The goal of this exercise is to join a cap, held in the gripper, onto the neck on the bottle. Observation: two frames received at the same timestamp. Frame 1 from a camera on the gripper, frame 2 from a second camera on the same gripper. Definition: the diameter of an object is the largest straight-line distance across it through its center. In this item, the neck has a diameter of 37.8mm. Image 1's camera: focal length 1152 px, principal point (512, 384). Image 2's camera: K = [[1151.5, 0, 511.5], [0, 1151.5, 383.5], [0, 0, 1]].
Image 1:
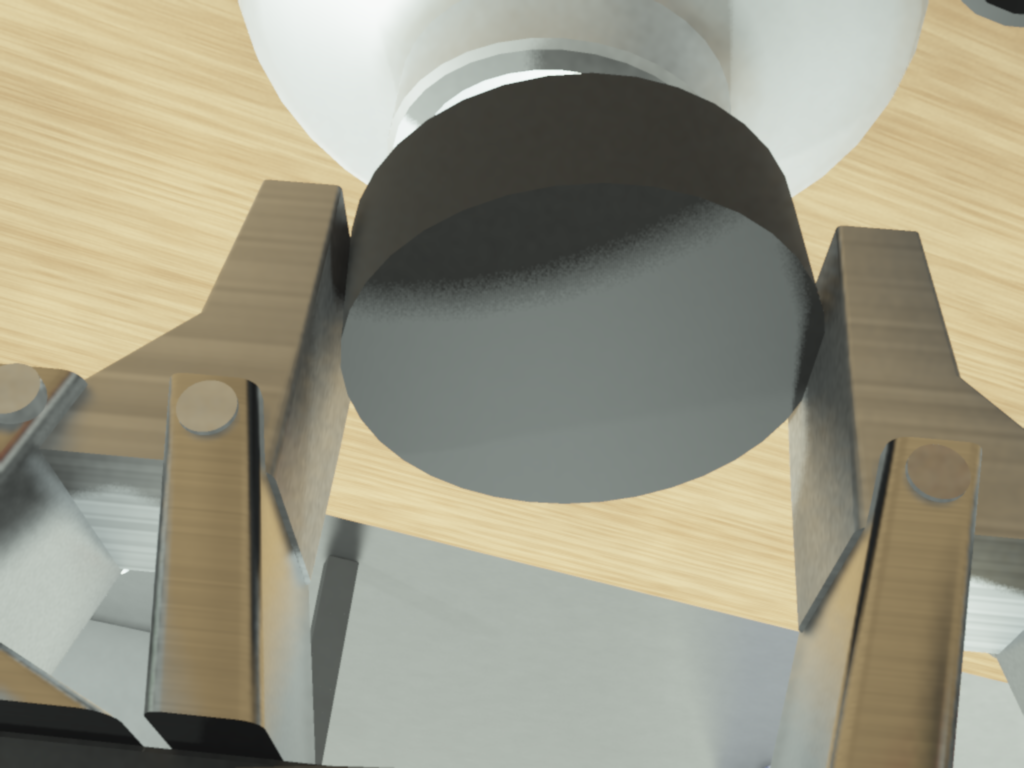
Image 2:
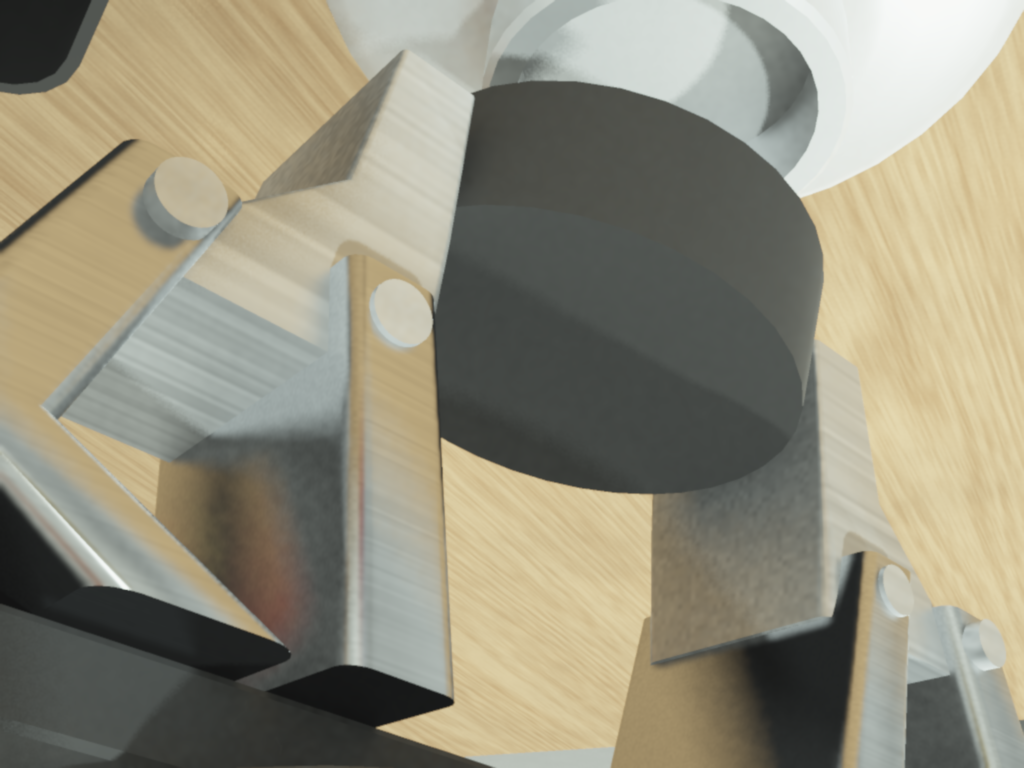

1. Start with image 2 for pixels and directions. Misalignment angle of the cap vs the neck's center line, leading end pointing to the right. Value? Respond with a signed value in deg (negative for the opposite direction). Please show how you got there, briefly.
Leading end at (596, 252)
10 mm back along its center line: (571, 333)
If it were straight, that would be at (590, 334)
The difference has a component of 19.4 px to the left
At about 10.79 px/mm, that's 19.4 / 10.79 = 1.8 mm
Its rear end leans asin(1.8 / 10) = 10° that way, so its leading end points to the right
Final answer: 10
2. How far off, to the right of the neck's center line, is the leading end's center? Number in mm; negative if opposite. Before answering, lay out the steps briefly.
Leading end at (596, 252), neck at (662, 120)
Gap along the axis ≈ 15.8 mm
Pushed straight on, it lands at (604, 137)
Its miss has a component of 58.0 px to the left
Scale that way ≈ 9.68 px/mm
Offset = 58.0 / 9.68 = 6.0 mm
Final answer: -6.0
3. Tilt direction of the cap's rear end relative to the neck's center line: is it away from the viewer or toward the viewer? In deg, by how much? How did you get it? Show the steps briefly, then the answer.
If it were straight, the cap would be seen about 50° from end-on
It's seen about 51° from end-on
Its rear end leans 51 - 50 = 1° away from the viewer, so its leading end points toward the viewer
Final answer: 1° away
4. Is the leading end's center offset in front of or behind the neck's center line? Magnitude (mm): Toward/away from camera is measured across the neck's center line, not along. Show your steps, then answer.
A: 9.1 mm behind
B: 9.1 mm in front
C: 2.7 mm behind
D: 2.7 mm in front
Image 2: leading end at (596, 252), neck at (662, 120)
Image 1: leading end at (572, 257), neck at (556, 178)
Let g be the gap along the axis, d the offset away from image 2's camera, and s the offset to the right in image 2
s ≈ -6.0 mm
In image 2 it looks 12.5 mm out along the axis: 0.68 g + 0.73 d + 0.03 s = 12.5
In image 1 it looks 7.5 mm out along the axis: 0.74 g - 0.47 d + 0.48 s = 7.5
Solving: g = 15.7 mm, d = 2.7 mm
Final answer: C
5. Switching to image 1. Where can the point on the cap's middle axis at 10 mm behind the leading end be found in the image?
(578, 332)
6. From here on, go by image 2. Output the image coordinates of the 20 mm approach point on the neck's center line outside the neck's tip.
(658, 271)
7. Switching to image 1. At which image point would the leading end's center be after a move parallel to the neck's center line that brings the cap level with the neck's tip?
(582, 141)
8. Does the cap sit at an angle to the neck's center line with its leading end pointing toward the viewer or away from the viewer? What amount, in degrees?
8° away
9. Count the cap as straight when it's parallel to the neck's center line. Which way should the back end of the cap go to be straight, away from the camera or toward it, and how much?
Away from the camera, 8 degrees.
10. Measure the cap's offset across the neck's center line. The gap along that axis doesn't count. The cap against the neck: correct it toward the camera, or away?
away
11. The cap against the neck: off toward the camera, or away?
toward the camera
